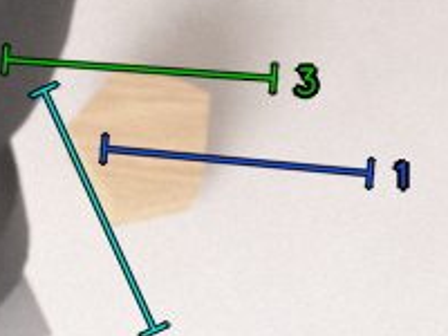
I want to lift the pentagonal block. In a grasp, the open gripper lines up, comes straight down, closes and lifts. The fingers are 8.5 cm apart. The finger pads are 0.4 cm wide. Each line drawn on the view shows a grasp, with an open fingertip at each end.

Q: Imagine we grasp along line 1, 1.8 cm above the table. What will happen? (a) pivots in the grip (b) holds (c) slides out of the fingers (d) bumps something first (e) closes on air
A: d
